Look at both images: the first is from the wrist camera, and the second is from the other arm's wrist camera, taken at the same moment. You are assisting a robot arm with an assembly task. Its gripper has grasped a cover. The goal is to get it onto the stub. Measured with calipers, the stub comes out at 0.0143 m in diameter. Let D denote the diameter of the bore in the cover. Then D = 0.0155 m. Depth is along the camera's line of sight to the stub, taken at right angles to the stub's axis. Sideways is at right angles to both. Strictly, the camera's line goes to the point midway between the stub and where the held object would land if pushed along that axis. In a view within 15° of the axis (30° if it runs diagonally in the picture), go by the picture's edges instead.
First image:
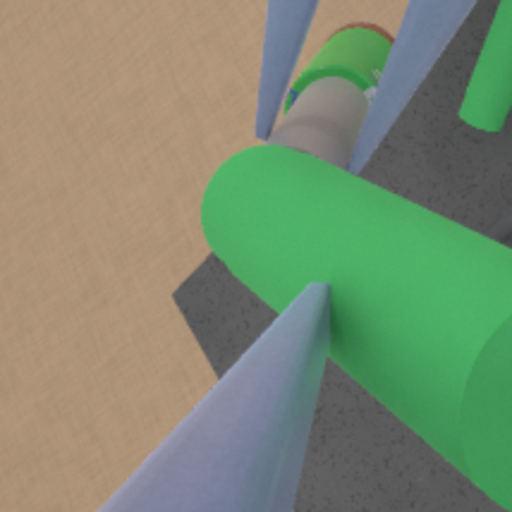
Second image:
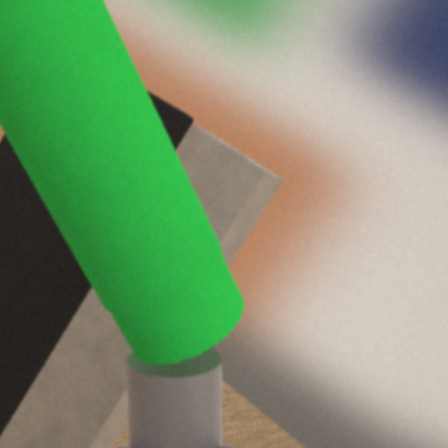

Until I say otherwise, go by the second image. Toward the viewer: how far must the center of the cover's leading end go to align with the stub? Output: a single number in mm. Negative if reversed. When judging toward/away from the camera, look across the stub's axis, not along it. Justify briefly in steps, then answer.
The second image: leading end at [187, 324], stub at [174, 359]
The first image: leading end at [264, 208], stub at [287, 194]
Let g be the gap along the axis, d the offset away from the second image's camera, and s the offset to the right in the second image
s ≈ 2.1 mm
In the second image it looks 5.1 mm out along the axis: 0.93 g + 0.37 d = 5.1
In the first image it looks 3.3 mm out along the axis: 0.3 g + 0.94 d + 0.14 s = 3.3
Solving: g = 4.8 mm, d = 1.7 mm
So: +1.7
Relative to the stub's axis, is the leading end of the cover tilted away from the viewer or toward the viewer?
Away
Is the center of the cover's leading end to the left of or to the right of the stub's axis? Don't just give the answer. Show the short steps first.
Leading end at [187, 324], stub at [174, 359]
Gap along the axis ≈ 4.8 mm
Pushed straight on, it lands at [188, 355]
Its miss has a component of 14.2 px to the right
Scale that way ≈ 6.63 px/mm
Offset = 14.2 / 6.63 = 2.1 mm
So: Right
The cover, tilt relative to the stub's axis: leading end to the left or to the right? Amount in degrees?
Right, 23°
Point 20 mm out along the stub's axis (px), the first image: [264, 235]
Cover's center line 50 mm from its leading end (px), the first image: [403, 298]
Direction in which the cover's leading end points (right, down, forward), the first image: [-0.43, -0.07, 0.90]
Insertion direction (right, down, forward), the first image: [0.01, -0.14, 0.99]
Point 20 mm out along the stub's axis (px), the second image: [171, 229]
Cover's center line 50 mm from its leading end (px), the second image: [27, 19]
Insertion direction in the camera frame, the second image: [0.02, 0.97, 0.25]
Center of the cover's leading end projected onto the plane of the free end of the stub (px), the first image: [269, 199]
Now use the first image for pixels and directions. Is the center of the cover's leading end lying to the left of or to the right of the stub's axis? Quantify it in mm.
Left, 1.9 mm
